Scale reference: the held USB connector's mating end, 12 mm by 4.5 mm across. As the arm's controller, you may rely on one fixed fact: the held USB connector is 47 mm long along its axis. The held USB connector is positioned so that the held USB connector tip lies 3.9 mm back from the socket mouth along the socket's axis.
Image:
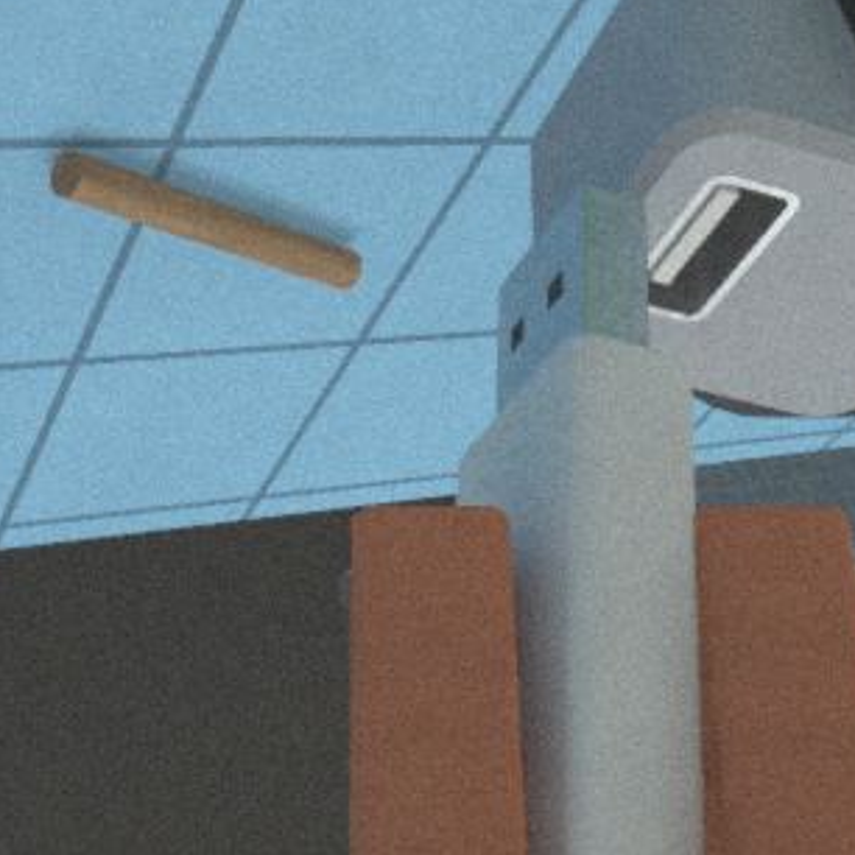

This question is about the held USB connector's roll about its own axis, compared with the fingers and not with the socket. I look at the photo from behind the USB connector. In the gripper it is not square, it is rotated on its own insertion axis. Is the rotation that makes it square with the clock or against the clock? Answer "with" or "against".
against
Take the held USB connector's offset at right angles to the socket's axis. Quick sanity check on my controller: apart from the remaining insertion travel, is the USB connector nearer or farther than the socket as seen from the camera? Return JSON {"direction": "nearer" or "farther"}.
{"direction": "nearer"}
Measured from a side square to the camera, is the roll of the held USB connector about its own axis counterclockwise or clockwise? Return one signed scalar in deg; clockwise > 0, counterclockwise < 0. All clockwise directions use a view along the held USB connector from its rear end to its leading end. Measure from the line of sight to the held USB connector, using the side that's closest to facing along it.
26
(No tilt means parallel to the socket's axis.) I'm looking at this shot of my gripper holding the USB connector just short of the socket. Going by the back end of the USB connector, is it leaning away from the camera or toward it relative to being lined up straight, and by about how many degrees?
Away from the camera, 4°
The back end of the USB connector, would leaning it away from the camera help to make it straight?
No
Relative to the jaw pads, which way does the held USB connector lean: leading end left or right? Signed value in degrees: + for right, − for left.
3
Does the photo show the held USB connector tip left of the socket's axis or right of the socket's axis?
Left
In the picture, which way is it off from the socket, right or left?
left
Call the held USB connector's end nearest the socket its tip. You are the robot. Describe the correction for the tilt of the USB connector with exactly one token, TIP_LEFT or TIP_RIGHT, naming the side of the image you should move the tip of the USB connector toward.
TIP_LEFT
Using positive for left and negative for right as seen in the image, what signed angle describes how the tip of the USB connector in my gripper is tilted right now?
-2°
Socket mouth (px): (706, 251)
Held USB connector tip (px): (570, 244)
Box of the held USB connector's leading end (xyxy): [497, 180, 648, 302]
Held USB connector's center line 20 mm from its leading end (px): (568, 531)
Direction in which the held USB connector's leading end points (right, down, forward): [0.05, -0.90, 0.44]
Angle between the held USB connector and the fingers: 9°
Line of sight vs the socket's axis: 51°
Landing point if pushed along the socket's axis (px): (568, 196)
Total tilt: 5°
